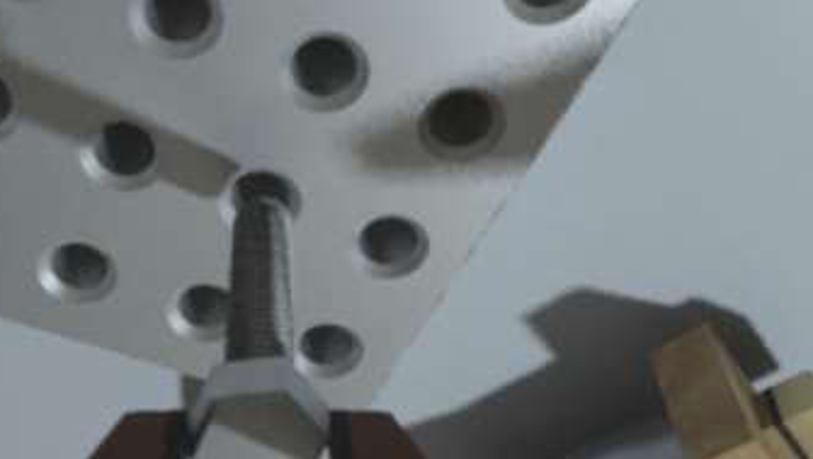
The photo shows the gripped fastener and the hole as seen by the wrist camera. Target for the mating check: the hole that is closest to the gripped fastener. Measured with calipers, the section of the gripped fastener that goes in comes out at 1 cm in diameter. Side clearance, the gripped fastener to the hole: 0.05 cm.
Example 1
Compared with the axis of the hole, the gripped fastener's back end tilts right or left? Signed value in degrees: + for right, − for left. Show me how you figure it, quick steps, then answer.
Tip at (262, 223)
50 mm back along its center line: (259, 378)
If it were straight, that would be at (257, 436)
The difference has a component of 0.2 px right
At about 7.35 px/mm, that's 0.2 / 7.35 = 0.0 mm
Its back end leans asin(0.0 / 50) = 0° that way
Answer: 0
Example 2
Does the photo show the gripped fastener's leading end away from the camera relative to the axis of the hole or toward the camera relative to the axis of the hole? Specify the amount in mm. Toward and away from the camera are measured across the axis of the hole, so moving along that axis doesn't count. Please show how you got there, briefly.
Tip at (262, 223), hole at (259, 203)
Gap along the axis ≈ 10.0 mm
Pushed straight in, it lands at (263, 189)
Its miss has a component of 13.4 px toward the camera
Scale that way ≈ 4.67 px/mm
Offset = 13.4 / 4.67 = 2.9 mm
Answer: toward, 2.9 mm
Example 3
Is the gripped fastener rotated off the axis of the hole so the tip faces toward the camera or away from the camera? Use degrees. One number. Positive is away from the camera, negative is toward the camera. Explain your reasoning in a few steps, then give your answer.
If it were straight, the gripped fastener would be seen about 36° from end-on
It's seen about 24° from end-on
Its back end leans 36 - 24 = 12° toward the camera, so its tip points away from the camera
Answer: 12
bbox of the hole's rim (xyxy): [228, 177, 290, 228]
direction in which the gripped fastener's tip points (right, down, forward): [0.00, -0.50, 0.86]
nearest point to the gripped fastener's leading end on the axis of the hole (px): (258, 236)
